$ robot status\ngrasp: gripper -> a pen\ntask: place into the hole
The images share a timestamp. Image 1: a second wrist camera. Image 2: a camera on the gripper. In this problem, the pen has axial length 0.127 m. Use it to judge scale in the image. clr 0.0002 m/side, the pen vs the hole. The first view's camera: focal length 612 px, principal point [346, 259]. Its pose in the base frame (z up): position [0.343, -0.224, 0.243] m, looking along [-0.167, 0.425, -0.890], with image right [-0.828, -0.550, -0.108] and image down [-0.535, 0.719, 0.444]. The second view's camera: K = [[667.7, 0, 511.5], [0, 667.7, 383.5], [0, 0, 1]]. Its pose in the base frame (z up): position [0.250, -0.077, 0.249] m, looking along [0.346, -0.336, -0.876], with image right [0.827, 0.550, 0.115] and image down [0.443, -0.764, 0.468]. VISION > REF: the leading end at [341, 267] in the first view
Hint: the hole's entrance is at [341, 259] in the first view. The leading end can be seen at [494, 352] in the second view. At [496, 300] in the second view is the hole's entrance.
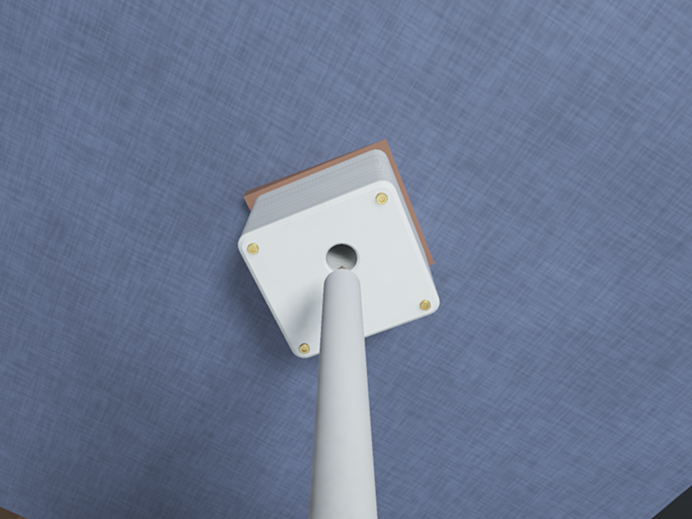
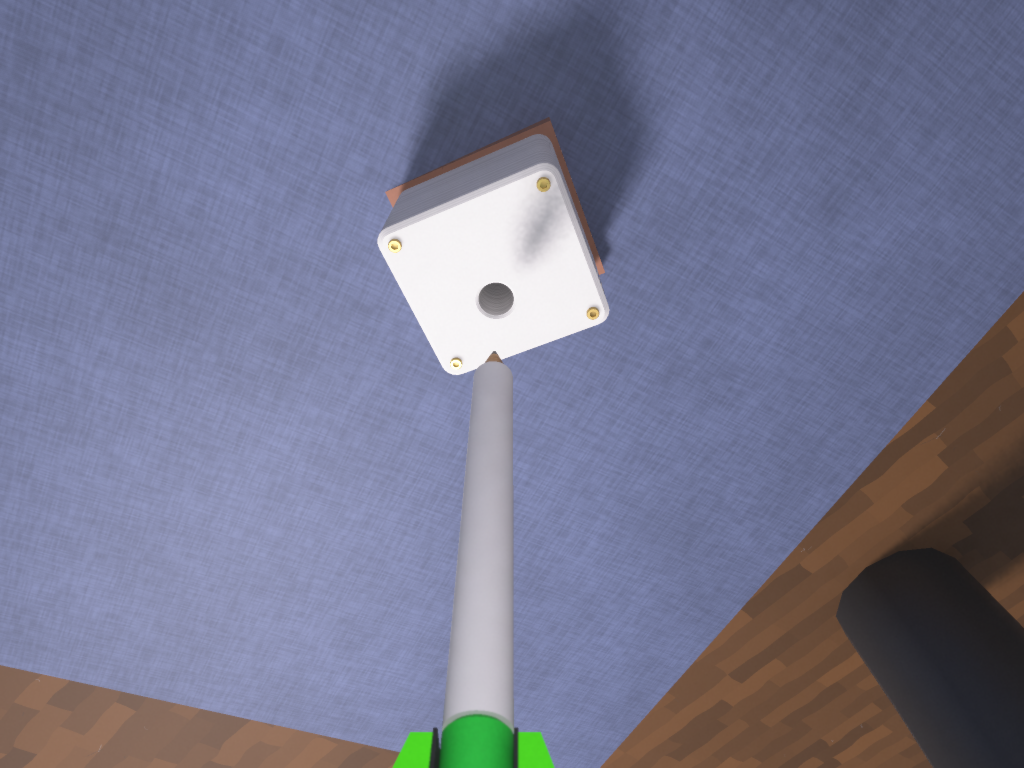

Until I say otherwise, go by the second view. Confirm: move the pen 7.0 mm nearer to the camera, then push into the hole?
No. Tilt the pen's tail end 2° nearer to the camera, pivoting on its leading end. Then make that move, and push it straight in.
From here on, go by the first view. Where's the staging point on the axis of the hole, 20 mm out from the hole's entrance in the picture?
[341, 284]
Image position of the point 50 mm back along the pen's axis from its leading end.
[342, 346]
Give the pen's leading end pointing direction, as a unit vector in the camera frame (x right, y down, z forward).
[-0.01, -0.37, 0.93]
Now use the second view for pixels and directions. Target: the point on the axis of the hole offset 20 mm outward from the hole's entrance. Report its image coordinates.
[494, 327]
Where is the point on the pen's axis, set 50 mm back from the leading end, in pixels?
[489, 460]
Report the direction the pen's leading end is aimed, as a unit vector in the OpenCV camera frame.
[0.00, -0.54, 0.84]
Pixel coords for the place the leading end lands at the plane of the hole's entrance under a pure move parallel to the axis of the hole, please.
[495, 320]
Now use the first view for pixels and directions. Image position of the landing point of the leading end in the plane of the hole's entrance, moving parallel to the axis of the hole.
[342, 241]
